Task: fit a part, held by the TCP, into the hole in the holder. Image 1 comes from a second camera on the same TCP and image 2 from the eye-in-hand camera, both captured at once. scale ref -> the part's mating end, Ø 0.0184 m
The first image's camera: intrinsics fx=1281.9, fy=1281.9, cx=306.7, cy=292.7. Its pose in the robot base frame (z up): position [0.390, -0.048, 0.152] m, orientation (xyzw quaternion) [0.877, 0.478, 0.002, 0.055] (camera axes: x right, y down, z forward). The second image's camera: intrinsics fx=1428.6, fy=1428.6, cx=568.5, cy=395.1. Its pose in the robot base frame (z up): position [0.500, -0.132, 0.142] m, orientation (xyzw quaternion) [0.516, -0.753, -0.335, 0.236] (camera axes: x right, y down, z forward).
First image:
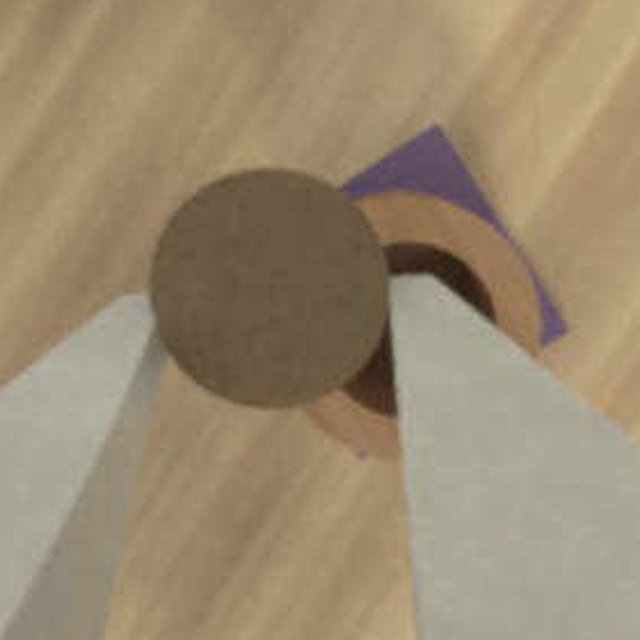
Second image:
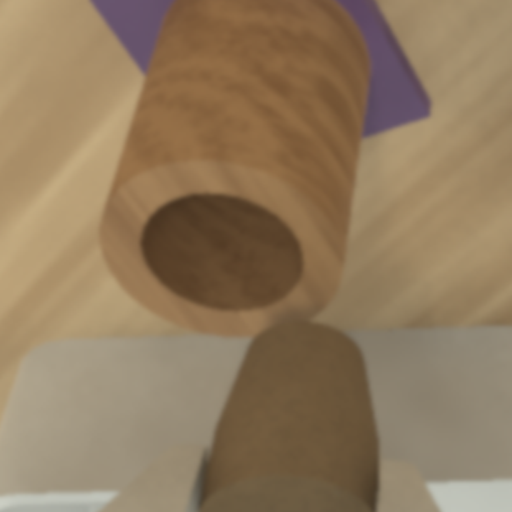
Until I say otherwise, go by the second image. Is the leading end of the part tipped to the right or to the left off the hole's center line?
left
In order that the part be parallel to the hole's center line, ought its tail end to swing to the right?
no
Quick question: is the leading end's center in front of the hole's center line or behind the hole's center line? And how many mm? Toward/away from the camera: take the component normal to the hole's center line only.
6.7 mm behind
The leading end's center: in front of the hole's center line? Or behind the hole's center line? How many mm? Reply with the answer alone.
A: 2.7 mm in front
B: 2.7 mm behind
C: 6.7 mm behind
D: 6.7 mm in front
C
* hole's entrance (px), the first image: (407, 330)
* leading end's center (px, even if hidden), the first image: (297, 265)
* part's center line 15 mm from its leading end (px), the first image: (281, 278)
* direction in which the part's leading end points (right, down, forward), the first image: [0.09, -0.10, 0.99]
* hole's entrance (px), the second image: (222, 254)
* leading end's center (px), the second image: (305, 362)
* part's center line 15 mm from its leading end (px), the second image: (295, 460)
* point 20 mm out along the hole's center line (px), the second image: (194, 380)
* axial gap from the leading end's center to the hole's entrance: 8.3 mm
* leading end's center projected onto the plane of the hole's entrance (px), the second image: (313, 312)
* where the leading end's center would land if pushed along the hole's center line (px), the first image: (301, 259)
